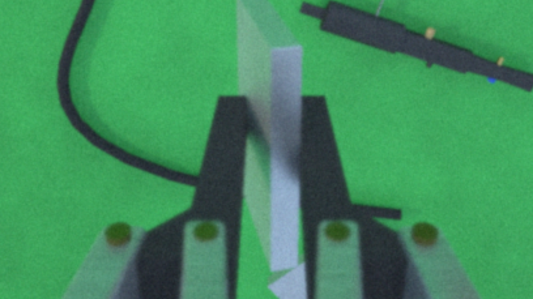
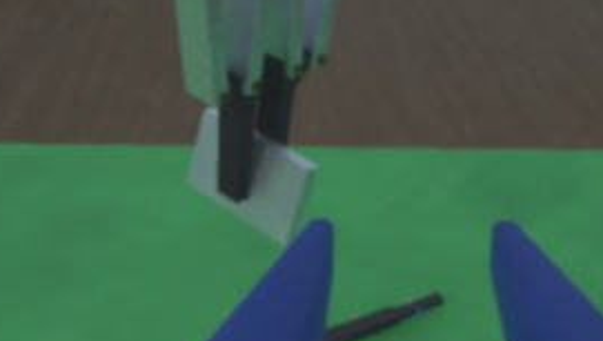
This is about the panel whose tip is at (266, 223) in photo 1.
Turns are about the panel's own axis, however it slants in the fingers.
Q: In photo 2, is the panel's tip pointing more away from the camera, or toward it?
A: toward
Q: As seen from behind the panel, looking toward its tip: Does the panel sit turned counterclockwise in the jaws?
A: yes
